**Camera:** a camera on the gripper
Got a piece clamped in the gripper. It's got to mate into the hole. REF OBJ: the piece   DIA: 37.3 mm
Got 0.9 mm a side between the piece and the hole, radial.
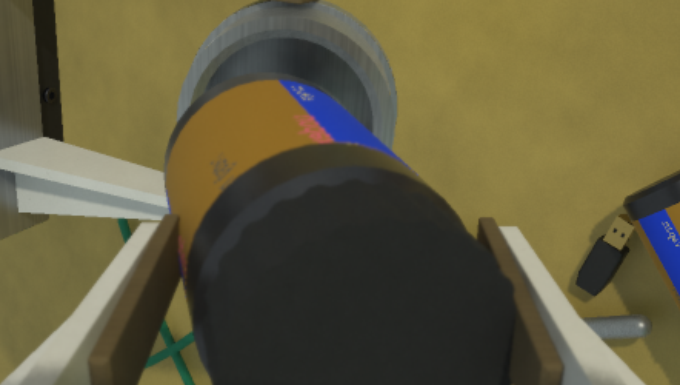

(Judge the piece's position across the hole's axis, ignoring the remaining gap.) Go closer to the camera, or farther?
Closer.
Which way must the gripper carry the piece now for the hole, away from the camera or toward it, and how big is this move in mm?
Toward the camera, 1.0 mm.
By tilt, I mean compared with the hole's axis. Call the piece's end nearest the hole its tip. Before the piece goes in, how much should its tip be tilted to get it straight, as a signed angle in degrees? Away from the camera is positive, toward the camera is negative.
-5°
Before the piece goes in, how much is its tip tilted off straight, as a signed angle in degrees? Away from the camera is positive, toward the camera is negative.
+5°
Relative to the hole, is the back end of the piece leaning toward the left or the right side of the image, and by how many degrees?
Toward the right side, 15 degrees
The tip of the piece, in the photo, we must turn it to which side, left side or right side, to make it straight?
right
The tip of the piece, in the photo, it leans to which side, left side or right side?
left
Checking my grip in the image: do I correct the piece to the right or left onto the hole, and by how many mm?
Right, 2.1 mm
